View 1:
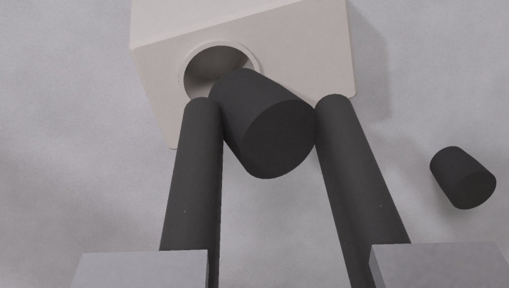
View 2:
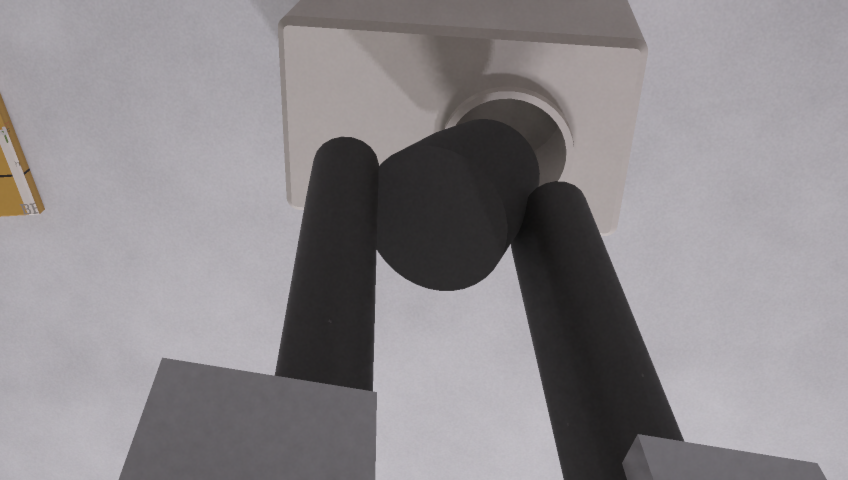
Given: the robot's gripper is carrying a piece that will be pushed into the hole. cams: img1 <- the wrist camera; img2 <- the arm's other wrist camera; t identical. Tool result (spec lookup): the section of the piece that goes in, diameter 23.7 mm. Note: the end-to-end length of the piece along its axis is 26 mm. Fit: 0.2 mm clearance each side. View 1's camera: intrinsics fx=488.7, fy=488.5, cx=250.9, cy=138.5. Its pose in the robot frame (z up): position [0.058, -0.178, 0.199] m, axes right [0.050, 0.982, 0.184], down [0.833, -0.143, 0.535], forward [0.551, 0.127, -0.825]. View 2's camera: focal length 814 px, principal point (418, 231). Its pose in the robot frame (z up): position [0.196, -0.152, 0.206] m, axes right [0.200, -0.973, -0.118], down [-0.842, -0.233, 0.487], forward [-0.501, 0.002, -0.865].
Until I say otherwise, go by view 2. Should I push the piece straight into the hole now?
No. Swing the piece's back end 17.0° right and 5.4° away from the camera, pivoting on its leading end. Move the piece 3.4 mm right and 1.7 mm away from the camera. Then guide it straight in.
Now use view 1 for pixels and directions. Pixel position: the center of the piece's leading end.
(237, 98)
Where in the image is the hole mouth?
(220, 79)
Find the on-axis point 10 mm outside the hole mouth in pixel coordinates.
(224, 93)
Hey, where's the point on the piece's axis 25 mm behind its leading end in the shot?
(278, 138)
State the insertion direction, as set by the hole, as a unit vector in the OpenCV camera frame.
[-0.18, -0.53, 0.82]
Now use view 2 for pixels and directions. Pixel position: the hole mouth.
(506, 155)
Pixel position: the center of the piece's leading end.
(487, 171)
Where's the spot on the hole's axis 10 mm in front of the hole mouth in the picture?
(504, 176)
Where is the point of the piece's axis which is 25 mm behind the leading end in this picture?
(436, 217)
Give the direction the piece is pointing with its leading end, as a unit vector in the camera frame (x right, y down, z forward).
[0.40, -0.36, 0.84]
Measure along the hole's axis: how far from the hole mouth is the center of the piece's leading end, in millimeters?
12.3 mm
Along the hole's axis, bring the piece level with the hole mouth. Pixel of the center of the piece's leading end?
(489, 146)
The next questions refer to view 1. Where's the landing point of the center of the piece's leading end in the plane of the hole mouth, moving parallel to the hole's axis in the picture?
(231, 81)
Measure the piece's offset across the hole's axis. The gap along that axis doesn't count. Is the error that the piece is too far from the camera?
Yes
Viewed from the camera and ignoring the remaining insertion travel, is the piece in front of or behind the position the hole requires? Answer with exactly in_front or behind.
behind
